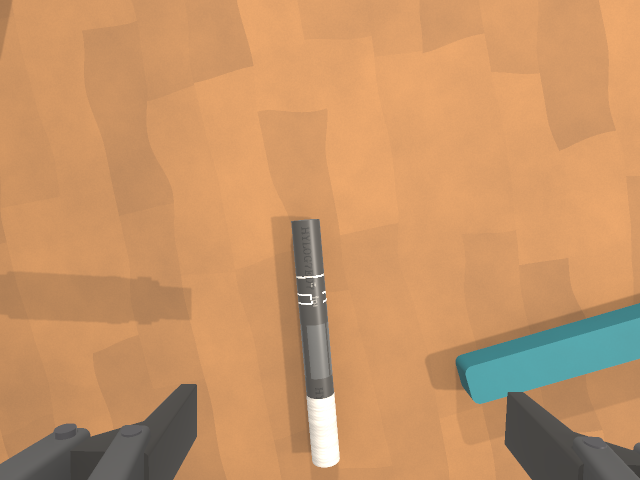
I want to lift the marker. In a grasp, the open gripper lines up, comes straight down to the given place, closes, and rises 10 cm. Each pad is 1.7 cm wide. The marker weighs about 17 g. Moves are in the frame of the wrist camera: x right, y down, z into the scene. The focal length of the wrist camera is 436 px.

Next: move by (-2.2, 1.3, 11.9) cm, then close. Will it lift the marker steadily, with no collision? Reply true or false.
true

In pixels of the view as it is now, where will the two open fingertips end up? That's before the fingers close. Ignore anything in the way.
(218, 353) and (380, 357)

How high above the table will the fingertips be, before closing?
0.6 cm
